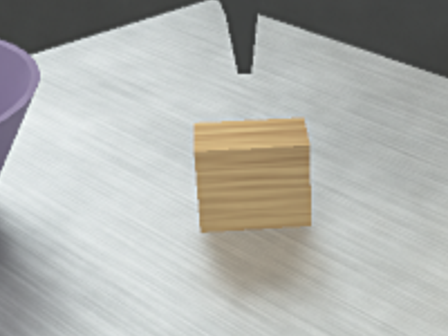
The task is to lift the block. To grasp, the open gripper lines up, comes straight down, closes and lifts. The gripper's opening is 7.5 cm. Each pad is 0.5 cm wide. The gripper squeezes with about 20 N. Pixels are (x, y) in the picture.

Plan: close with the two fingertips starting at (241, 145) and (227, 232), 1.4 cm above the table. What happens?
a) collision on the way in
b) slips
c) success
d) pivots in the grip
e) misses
c
